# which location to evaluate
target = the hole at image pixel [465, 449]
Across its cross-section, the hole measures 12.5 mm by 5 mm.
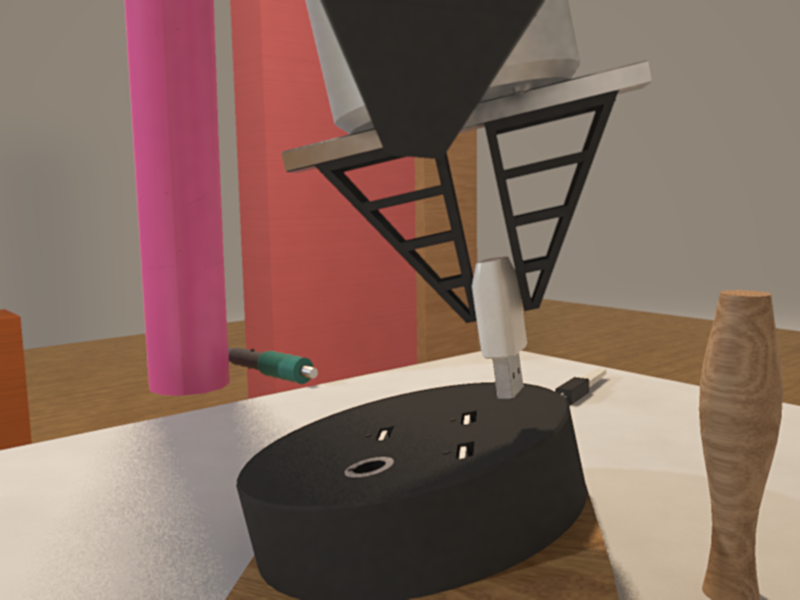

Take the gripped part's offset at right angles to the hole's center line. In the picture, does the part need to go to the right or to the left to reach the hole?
It needs to go to the left.
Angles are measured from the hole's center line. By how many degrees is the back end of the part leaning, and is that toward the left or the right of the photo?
4.2°, toward the right.
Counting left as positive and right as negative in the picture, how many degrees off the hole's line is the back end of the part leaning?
-4.2°
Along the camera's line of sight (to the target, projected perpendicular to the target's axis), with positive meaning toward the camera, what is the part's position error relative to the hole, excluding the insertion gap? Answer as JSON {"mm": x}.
{"mm": -7.0}
